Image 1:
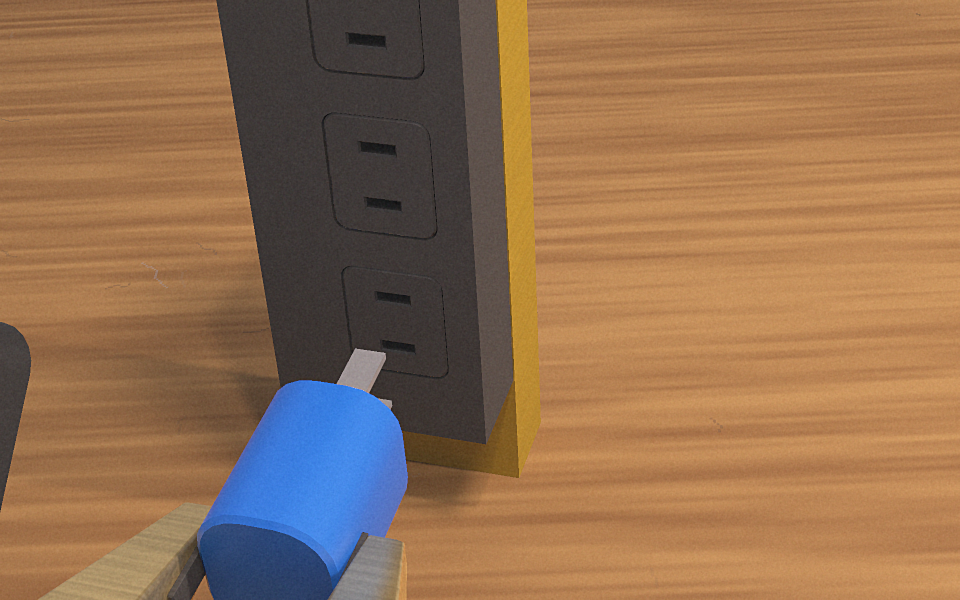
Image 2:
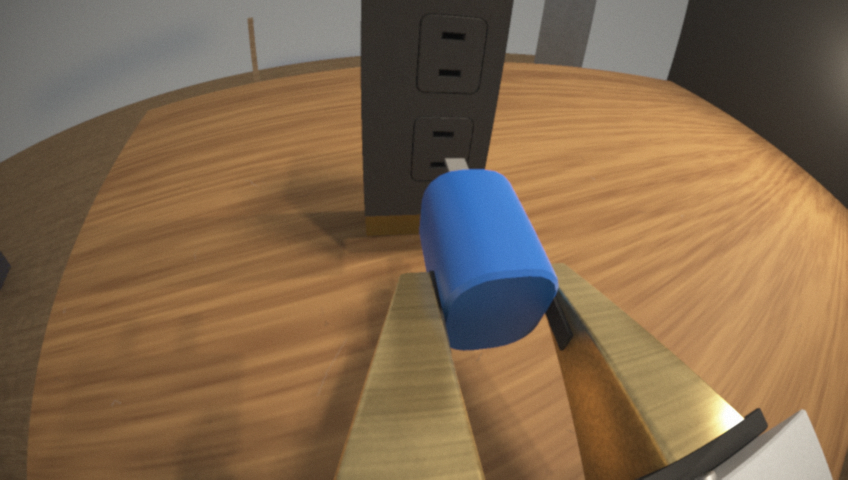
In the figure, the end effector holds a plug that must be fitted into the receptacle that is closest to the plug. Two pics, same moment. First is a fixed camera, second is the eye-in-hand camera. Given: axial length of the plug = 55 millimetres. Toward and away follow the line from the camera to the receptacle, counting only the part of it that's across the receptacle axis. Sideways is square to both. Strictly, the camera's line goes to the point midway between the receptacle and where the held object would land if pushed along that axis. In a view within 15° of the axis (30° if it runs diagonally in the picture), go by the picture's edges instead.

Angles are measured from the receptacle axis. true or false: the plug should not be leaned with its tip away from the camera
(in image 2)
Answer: false
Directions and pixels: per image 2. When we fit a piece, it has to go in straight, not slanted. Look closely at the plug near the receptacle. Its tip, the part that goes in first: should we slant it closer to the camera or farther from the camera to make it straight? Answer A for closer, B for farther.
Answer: B
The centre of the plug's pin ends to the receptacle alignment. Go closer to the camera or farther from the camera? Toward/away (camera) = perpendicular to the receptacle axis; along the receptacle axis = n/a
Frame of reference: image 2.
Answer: Closer
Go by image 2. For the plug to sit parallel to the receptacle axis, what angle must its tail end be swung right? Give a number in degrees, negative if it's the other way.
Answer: 1
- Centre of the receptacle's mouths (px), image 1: [395, 323]
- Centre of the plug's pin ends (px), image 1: [374, 376]
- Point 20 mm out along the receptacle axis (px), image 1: [362, 384]
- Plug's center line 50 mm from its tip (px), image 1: [280, 562]
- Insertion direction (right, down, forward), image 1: [0.28, -0.59, 0.76]
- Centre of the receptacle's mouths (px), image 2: [441, 150]
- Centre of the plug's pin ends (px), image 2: [451, 176]
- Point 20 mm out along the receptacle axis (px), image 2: [452, 179]
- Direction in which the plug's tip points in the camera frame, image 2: [-0.13, -0.70, 0.70]
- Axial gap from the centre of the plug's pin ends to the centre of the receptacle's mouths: 15.6 mm
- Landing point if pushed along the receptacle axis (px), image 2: [443, 153]
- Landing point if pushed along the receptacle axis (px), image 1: [399, 329]
